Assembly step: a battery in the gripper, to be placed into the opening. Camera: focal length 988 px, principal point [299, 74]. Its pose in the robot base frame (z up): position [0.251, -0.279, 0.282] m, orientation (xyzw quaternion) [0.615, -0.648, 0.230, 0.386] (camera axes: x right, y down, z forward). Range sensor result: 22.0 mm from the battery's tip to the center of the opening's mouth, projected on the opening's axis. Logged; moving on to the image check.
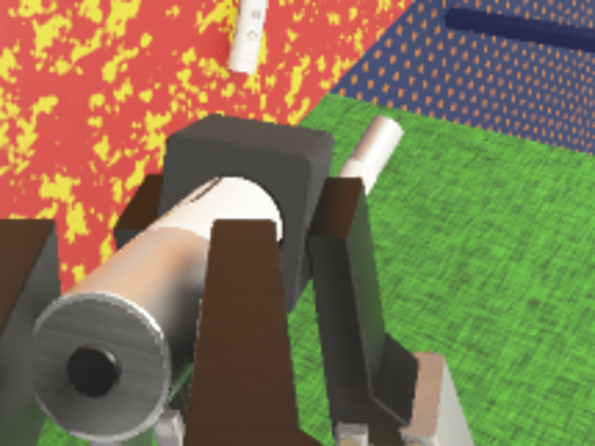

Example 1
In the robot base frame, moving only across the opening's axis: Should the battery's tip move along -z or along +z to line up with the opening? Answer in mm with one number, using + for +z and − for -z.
-3.7
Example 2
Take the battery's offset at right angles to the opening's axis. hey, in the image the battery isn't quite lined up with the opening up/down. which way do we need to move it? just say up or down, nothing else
down
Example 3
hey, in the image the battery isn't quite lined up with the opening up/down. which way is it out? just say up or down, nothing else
up
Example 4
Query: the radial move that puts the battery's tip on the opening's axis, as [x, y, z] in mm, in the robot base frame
[-6.1, 2.7, -3.7]
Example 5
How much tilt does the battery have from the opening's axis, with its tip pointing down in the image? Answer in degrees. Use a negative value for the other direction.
0
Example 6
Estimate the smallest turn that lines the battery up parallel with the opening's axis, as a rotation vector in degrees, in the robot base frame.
[0, 0, 0]
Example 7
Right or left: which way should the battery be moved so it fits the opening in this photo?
left
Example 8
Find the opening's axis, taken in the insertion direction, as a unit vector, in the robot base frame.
[-0.10, -0.88, -0.47]
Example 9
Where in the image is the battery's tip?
[231, 226]
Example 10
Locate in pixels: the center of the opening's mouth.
[234, 226]
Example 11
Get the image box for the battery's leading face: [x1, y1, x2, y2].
[182, 177, 281, 275]
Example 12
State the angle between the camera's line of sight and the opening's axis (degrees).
20
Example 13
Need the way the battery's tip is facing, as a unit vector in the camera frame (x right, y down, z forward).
[0.17, -0.10, 0.98]
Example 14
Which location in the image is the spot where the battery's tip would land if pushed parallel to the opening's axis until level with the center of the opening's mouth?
[257, 199]
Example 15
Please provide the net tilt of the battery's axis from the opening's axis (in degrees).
0
